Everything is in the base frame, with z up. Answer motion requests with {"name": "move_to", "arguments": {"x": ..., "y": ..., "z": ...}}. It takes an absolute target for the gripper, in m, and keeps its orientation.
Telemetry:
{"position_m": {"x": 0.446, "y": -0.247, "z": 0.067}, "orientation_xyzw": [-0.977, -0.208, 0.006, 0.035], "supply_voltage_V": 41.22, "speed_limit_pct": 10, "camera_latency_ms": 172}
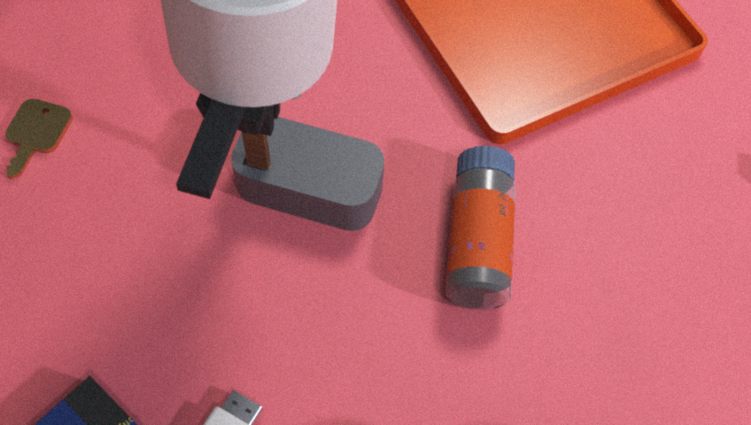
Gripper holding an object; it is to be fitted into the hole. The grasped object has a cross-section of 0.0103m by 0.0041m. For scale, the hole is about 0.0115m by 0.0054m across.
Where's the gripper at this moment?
{"x": 0.446, "y": -0.247, "z": 0.067}
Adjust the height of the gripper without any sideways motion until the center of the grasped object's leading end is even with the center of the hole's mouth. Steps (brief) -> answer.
Now at {"x": 0.446, "y": -0.247, "z": 0.067}
Move by {"x": 0.000, "y": 0.000, "z": -0.002}
x: 0.446 + 0.000 = 0.446
y: -0.247 + 0.000 = -0.247
z: 0.067 - 0.002 = 0.065
Answer: {"name": "move_to", "arguments": {"x": 0.446, "y": -0.247, "z": 0.065}}
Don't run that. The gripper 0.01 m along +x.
{"name": "move_to", "arguments": {"x": 0.456, "y": -0.247, "z": 0.067}}
